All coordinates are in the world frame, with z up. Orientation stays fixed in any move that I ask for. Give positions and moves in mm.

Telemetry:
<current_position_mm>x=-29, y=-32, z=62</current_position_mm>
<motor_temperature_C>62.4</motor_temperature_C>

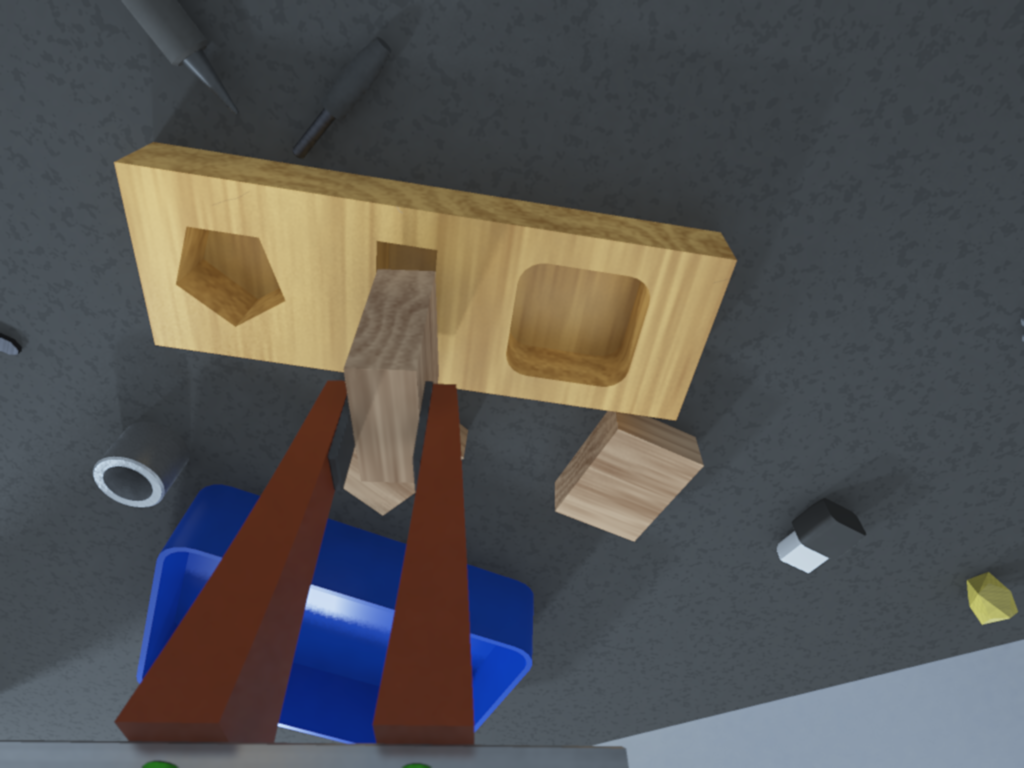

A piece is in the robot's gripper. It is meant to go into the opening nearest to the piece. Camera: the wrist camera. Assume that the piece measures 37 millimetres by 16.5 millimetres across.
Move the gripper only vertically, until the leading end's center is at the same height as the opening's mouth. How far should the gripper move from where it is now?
x=0, y=0, z=-7
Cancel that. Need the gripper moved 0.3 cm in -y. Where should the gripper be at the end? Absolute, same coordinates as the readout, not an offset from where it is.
x=-29, y=-35, z=62
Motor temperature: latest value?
62.4 C
